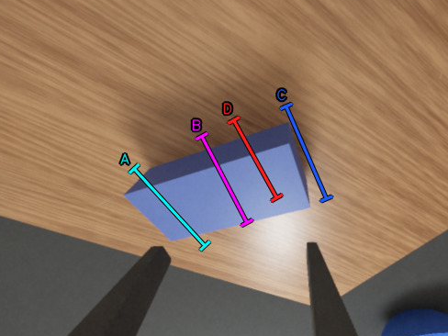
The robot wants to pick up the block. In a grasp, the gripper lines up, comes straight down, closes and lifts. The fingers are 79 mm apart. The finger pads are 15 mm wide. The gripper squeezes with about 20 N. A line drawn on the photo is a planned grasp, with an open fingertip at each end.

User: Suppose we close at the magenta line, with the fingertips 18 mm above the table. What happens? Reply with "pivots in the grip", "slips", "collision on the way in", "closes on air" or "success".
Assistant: success
